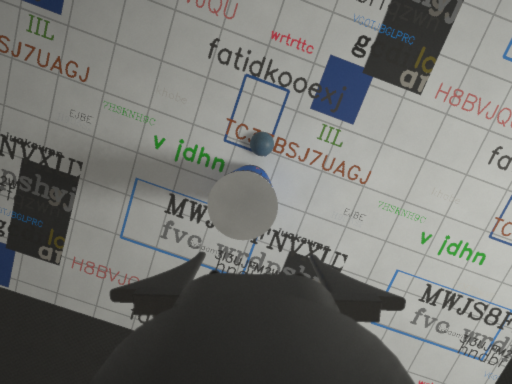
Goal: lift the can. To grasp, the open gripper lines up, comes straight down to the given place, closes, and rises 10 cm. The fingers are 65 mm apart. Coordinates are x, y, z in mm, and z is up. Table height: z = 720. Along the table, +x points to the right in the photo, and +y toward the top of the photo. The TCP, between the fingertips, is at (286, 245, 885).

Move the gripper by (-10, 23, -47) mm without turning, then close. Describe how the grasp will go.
It's held firmly, and lifts cleanly.
